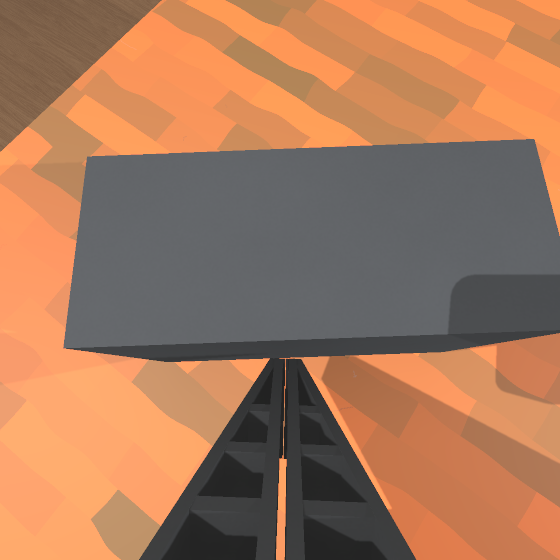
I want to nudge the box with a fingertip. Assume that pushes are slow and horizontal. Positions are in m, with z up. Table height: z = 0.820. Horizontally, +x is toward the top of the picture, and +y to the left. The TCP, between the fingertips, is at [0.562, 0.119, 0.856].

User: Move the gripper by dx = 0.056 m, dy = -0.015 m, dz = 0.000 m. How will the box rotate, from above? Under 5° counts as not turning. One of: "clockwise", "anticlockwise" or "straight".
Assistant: straight

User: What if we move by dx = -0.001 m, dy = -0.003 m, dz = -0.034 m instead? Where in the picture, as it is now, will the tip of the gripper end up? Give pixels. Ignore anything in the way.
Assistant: [293, 375]

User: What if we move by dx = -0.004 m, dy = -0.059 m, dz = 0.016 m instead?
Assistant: [480, 385]

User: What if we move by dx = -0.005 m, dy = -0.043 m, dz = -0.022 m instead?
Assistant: [392, 384]
